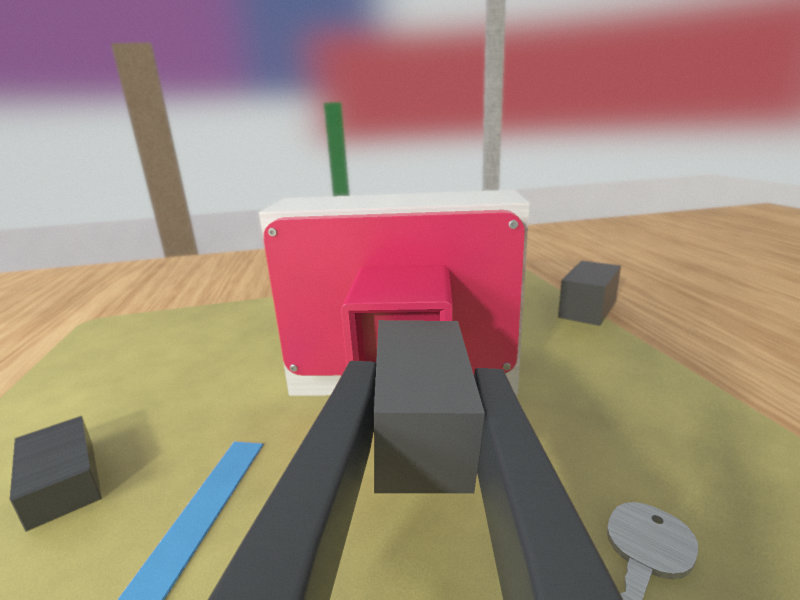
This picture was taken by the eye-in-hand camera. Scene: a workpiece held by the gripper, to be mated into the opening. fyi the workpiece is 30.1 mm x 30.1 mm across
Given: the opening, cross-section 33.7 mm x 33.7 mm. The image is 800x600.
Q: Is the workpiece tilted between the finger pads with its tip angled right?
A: no
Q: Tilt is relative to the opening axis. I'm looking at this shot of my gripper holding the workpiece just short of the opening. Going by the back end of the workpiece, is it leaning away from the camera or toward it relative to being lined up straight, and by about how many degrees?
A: Away from the camera, 2°
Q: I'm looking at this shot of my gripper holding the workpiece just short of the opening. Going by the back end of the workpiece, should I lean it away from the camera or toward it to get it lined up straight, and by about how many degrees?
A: Toward the camera, 2°
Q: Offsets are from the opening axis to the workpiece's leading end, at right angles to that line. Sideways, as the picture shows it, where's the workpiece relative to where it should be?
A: Too far right
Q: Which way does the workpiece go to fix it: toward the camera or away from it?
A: Away from the camera, 2.0 mm.
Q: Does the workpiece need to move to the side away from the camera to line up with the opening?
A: Yes
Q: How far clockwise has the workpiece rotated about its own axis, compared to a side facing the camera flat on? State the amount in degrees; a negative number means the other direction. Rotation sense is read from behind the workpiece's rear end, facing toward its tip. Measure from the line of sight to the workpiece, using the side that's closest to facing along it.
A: 7
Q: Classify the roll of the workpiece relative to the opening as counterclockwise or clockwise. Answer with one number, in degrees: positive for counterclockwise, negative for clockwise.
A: -4
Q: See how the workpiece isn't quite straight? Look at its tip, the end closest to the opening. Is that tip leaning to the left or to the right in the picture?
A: Left
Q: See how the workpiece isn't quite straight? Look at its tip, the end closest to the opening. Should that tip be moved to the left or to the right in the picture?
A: Right
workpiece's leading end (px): [416, 354]
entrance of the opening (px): [398, 352]
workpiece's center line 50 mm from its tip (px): [425, 445]
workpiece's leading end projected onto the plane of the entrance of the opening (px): [417, 350]
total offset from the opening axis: 7.5 mm
